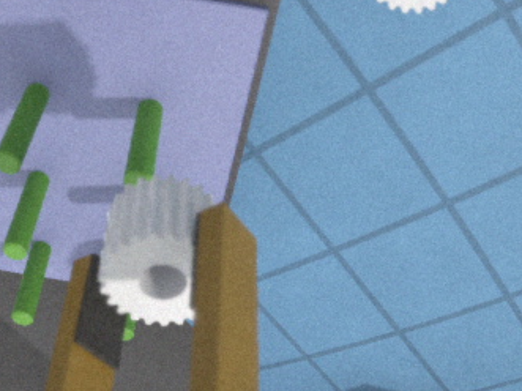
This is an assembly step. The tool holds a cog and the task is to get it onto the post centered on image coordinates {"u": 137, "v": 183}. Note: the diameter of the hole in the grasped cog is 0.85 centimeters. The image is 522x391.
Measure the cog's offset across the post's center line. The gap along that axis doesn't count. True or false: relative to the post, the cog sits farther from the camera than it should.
False
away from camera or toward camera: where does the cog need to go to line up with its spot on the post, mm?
away from camera, 10.1 mm
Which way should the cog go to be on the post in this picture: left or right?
left
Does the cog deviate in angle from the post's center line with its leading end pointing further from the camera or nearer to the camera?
Further
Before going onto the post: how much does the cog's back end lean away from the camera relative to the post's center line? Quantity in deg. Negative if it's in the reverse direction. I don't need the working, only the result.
-7
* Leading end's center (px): (164, 221)
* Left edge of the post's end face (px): (125, 182)
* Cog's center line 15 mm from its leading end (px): (162, 274)
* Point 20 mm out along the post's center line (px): (127, 247)
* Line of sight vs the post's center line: 42°
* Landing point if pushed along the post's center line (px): (171, 153)
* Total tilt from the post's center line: 7°
